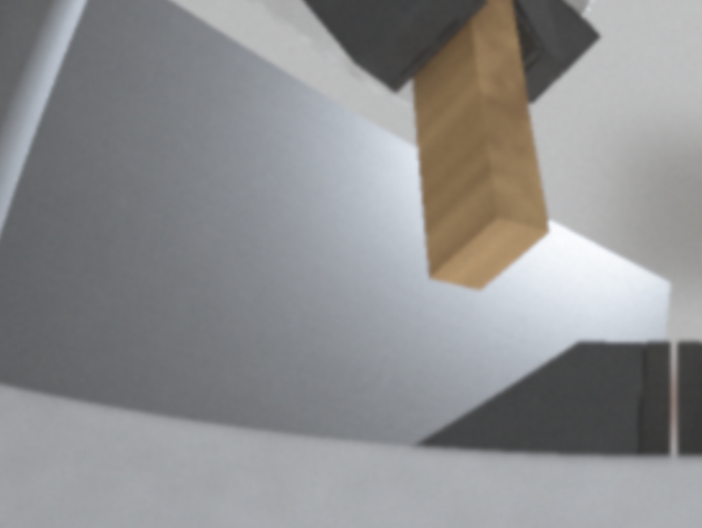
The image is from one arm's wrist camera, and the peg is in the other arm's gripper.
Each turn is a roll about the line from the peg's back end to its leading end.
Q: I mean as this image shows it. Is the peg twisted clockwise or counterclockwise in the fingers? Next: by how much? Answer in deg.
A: Counterclockwise, 17°
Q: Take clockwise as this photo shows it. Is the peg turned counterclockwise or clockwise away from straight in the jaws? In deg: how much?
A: Counterclockwise, 17°
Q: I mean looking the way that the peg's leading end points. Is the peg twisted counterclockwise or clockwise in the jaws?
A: Clockwise
